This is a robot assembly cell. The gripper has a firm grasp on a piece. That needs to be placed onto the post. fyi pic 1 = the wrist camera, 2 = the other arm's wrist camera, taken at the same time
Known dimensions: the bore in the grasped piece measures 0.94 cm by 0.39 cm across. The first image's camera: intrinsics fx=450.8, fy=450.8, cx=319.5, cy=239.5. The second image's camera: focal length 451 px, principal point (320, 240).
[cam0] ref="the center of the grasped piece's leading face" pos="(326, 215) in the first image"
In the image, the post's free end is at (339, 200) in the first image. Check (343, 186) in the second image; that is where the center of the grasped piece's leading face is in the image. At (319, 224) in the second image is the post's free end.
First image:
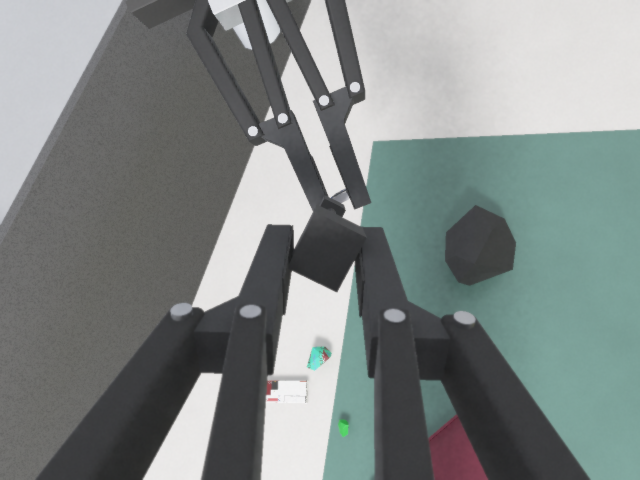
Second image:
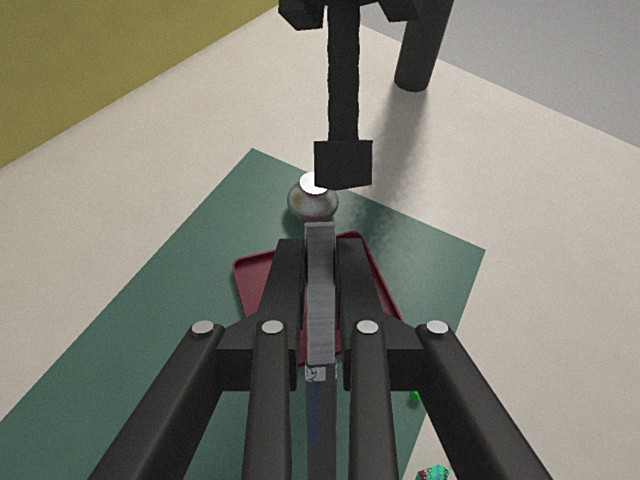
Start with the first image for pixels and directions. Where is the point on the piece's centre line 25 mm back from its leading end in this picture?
(326, 226)
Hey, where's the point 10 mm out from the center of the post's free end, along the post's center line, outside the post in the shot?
(338, 200)
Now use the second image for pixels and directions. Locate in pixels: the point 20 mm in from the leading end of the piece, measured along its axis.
(343, 116)
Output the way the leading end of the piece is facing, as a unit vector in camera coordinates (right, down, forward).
[0.01, 0.96, 0.27]
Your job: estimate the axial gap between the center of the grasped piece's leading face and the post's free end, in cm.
1.06
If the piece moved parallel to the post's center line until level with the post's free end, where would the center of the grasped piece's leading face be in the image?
(342, 219)
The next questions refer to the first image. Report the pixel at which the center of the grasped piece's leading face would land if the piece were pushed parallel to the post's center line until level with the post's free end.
(327, 214)
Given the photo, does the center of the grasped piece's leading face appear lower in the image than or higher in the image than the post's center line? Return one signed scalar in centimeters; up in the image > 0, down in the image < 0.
-0.64
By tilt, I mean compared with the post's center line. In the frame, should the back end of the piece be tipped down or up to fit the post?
up
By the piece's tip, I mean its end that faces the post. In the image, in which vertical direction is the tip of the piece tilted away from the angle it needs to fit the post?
Up
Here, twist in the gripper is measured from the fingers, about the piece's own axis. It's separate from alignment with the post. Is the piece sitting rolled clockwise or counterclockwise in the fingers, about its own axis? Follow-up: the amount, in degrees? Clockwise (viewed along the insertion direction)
25 degrees clockwise
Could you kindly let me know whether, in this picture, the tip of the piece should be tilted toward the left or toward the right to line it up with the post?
The tip should be tilted toward the right.
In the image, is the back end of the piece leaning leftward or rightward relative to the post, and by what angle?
Rightward, 2°
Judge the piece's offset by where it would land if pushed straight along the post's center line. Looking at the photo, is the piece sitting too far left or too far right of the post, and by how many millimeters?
Too far left, 5.1 mm
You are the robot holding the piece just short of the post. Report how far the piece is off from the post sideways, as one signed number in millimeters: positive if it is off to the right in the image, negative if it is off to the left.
-5.1 mm
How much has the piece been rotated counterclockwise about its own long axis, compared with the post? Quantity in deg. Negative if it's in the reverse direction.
+35
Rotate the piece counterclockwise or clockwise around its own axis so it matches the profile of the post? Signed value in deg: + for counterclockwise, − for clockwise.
-35
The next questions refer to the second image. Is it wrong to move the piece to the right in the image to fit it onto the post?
Yes
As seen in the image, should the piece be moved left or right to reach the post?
Left
